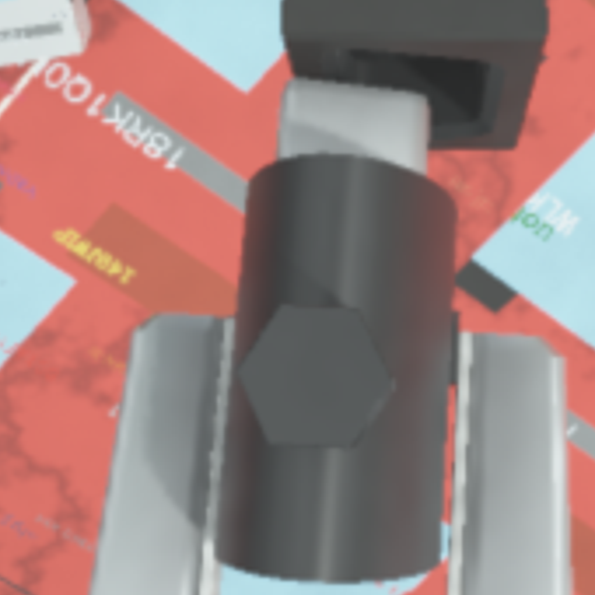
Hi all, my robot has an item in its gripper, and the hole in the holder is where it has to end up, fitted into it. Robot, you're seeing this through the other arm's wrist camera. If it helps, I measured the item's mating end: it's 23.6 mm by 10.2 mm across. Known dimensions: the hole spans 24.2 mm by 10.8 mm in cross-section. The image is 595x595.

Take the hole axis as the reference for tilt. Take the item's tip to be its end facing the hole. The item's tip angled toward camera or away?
toward
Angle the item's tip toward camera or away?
away
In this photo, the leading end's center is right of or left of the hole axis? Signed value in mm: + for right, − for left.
-4.0
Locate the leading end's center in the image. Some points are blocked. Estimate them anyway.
(361, 117)
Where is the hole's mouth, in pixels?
(414, 102)
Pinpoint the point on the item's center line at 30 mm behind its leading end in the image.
(331, 541)
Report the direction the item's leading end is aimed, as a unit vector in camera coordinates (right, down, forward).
[0.06, -0.95, 0.30]
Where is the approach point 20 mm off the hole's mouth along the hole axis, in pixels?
(413, 376)
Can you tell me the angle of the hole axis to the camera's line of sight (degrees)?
74 degrees
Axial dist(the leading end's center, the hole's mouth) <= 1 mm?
yes
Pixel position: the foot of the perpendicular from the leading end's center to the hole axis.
(414, 114)
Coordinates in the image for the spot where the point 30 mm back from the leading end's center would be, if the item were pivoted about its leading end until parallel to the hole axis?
(355, 542)
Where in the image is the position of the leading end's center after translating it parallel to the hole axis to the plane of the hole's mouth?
(361, 105)
